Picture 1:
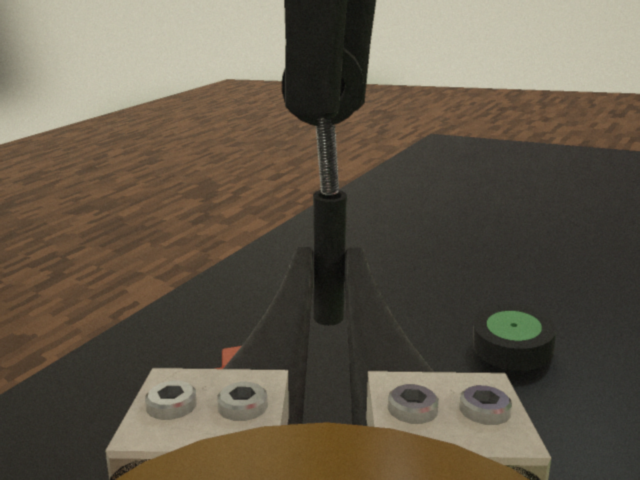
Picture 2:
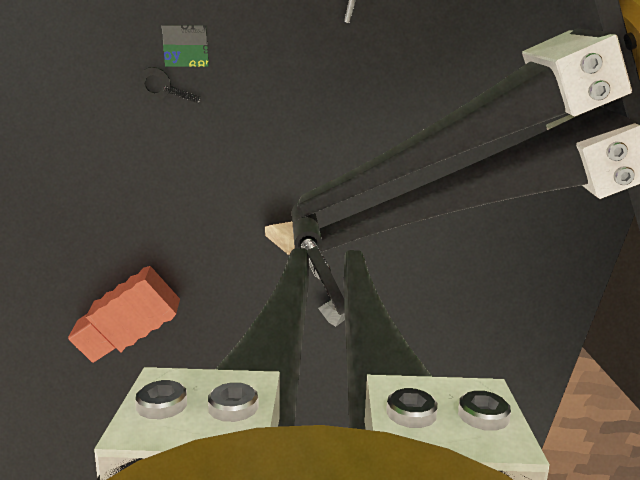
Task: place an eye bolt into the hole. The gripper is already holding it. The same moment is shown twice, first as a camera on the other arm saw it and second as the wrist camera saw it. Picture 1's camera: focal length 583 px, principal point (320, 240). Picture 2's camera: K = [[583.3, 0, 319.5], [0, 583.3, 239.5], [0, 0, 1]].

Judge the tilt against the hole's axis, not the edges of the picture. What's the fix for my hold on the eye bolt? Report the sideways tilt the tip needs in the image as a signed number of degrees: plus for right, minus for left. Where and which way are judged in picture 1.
-4°

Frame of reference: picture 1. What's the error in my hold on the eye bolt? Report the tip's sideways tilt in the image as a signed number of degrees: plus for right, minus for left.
4°

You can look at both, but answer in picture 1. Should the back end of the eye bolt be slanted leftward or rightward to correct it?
It should be slanted rightward.

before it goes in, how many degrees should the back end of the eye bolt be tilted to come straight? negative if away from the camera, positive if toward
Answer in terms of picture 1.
-7°

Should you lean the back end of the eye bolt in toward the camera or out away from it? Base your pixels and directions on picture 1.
away
